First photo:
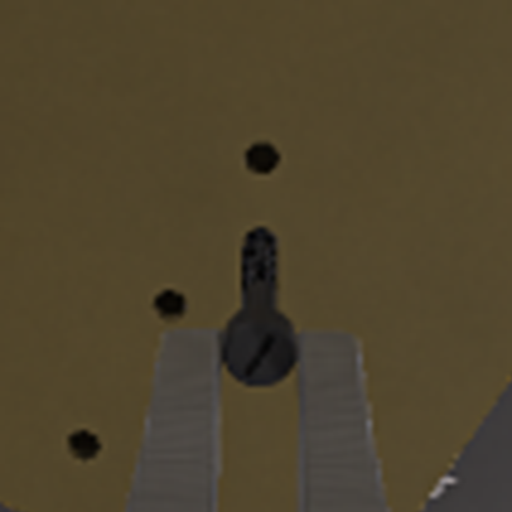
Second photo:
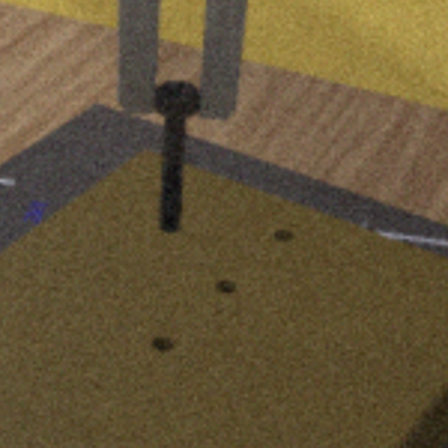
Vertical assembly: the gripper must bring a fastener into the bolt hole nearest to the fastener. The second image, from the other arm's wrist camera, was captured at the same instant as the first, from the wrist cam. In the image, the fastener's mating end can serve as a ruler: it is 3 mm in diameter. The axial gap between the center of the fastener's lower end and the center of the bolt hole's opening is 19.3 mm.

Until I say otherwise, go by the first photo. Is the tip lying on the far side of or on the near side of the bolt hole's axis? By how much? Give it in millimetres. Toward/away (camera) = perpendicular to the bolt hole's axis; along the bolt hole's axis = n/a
0.0 mm
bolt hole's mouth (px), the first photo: (261,158)
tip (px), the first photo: (260,242)
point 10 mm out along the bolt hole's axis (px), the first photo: (261,199)
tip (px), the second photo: (169,227)
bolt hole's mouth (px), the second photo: (162,343)
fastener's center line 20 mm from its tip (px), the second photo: (177,94)
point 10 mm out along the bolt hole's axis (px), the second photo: (166,285)
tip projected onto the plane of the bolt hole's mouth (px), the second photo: (162,343)
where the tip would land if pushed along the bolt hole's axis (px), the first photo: (261,158)
